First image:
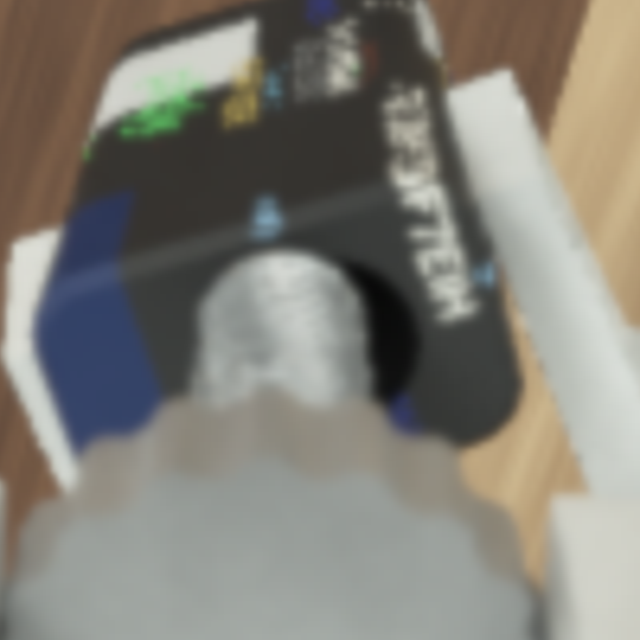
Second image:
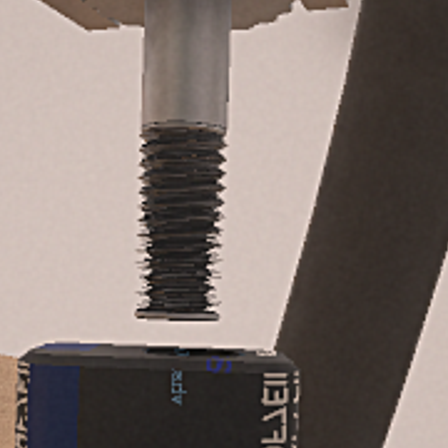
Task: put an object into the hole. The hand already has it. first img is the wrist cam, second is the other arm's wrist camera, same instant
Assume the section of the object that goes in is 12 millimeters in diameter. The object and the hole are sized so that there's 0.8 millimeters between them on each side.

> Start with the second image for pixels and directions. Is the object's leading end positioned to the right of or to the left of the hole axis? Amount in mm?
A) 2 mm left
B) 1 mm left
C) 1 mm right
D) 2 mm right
A
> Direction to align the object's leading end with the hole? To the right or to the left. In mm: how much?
Right, 2 mm
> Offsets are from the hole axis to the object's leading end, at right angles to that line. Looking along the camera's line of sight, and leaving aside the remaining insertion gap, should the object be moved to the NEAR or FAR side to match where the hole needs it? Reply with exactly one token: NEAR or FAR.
NEAR
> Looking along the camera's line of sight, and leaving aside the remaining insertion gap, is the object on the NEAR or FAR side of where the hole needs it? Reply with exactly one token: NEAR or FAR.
FAR
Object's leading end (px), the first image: [281, 327]
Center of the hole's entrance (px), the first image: [329, 344]
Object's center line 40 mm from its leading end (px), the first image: [272, 613]
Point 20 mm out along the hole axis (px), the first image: [332, 465]
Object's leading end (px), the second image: [177, 319]
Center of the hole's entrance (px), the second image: [193, 352]
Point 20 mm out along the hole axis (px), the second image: [199, 198]
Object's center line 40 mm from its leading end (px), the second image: [187, 20]
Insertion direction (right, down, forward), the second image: [-0.03, 1.00, 0.01]
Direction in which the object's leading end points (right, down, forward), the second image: [-0.03, 1.00, 0.01]
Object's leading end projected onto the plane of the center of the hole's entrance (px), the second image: [176, 349]
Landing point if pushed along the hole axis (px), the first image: [282, 305]
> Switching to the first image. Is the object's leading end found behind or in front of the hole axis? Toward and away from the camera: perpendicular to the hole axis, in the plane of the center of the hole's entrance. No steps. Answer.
In front
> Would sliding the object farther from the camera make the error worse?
No
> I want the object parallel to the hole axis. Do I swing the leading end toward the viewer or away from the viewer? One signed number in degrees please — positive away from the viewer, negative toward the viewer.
0
